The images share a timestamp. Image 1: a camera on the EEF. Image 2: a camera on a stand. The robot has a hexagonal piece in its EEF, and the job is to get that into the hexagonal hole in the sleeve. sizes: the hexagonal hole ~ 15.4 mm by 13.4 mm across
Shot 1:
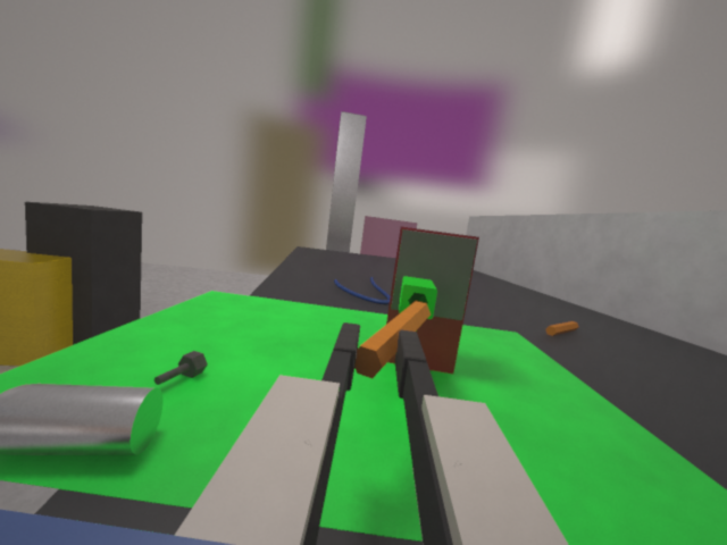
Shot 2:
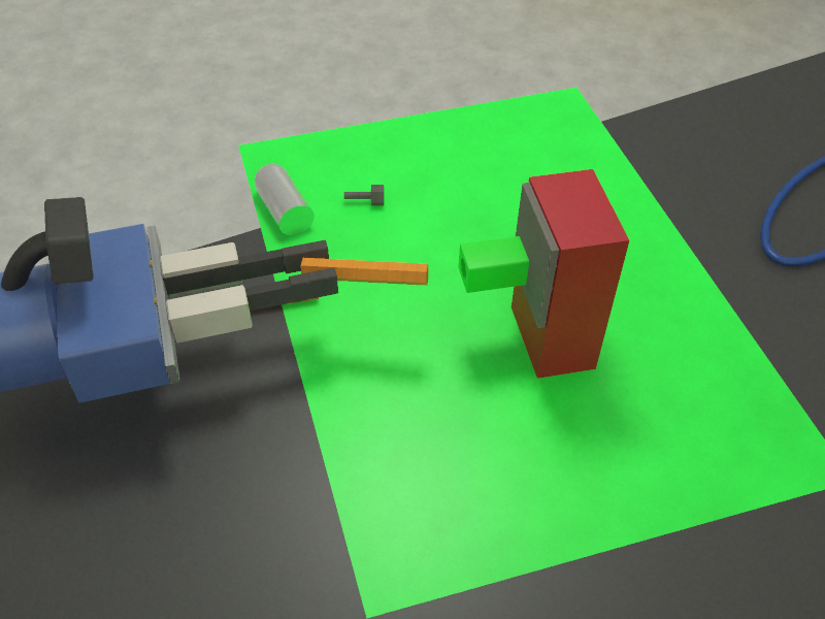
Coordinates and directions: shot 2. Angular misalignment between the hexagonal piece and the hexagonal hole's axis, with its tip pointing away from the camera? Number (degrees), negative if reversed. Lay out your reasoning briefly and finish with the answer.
If it were straight, the hexagonal piece would be seen about 81° from end-on
It's seen about 96° from end-on
Its rear end leans 96 - 81 = 15° away from the camera, so its tip points towards the camera
So: -15
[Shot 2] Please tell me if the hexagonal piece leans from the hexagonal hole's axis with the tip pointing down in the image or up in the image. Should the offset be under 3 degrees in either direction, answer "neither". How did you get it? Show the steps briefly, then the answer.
Tip at (427, 274)
50 mm back along its center line: (353, 270)
If it were straight, that would be at (353, 285)
The difference has a component of 14.2 px up in the image
At about 1.51 px/mm, that's 14.2 / 1.51 = 9.4 mm
Its rear end leans asin(9.4 / 50) = 11° that way, so its tip points down in the image
So: down
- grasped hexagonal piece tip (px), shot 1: (419, 311)
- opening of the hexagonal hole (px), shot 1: (418, 301)
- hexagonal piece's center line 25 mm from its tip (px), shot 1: (408, 322)
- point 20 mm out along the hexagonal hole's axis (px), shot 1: (419, 308)
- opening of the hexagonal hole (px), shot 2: (463, 268)
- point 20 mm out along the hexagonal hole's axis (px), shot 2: (434, 272)
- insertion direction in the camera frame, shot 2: [0.98, -0.14, 0.14]
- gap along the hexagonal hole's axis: 24.6 mm
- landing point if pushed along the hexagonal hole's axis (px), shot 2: (463, 269)
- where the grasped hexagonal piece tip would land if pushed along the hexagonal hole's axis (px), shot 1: (417, 303)
